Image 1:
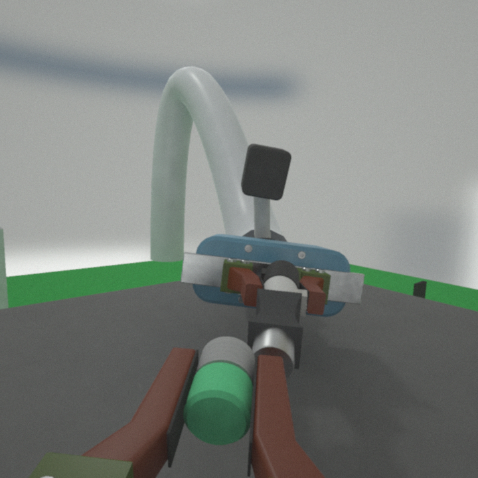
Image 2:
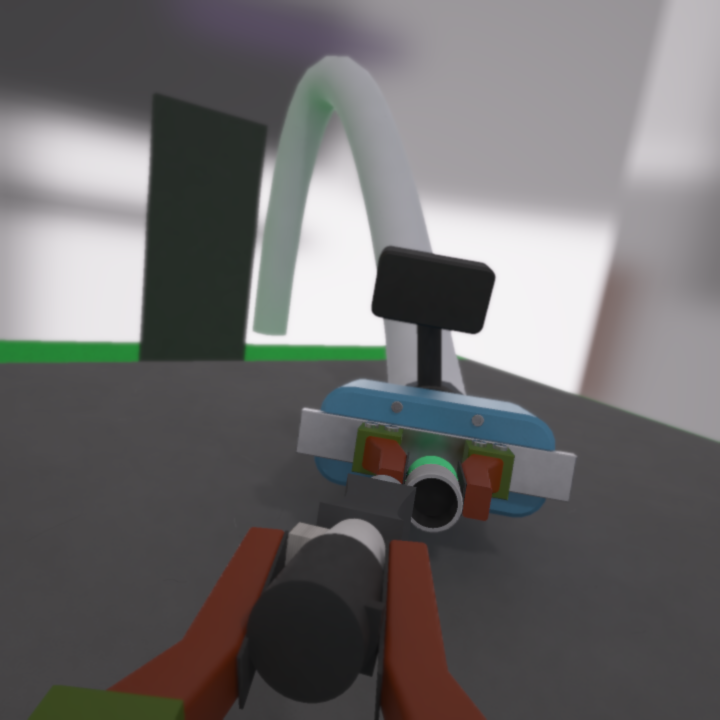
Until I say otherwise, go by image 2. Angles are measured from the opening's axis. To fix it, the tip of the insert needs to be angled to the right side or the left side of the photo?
It needs to be angled to the left side.
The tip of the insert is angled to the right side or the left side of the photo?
It is angled to the right side.
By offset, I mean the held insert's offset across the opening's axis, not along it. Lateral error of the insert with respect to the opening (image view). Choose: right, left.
Left
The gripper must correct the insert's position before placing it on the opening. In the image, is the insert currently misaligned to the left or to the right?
To the left
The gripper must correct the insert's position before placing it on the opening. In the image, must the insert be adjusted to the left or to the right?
To the right
